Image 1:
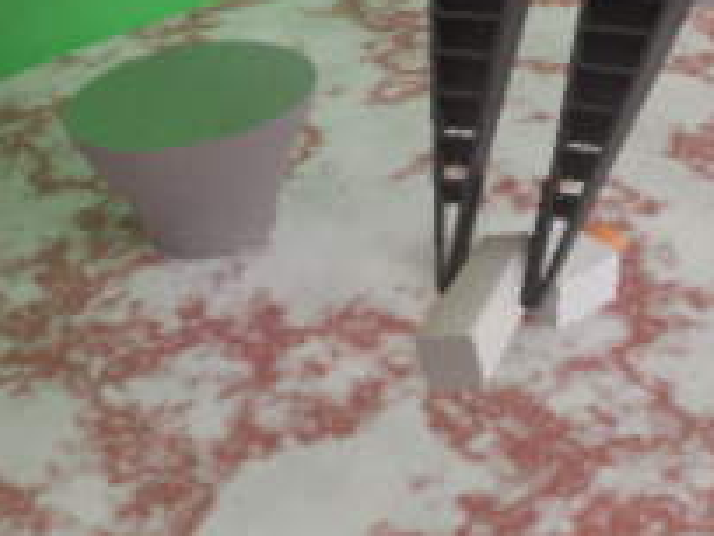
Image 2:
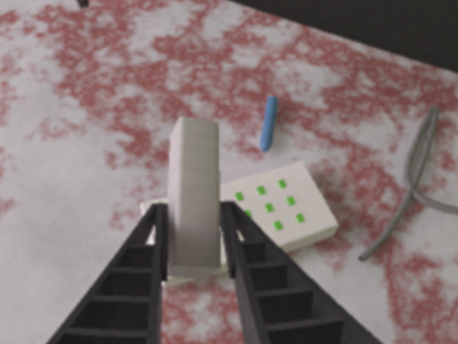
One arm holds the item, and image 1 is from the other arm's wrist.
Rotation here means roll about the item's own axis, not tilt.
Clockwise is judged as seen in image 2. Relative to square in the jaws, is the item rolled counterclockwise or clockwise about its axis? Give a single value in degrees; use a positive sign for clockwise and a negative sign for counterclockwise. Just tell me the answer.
15
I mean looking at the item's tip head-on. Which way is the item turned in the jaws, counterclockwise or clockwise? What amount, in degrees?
counterclockwise, 15 degrees
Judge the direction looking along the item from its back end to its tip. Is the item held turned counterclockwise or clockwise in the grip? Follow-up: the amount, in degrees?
clockwise, 15 degrees
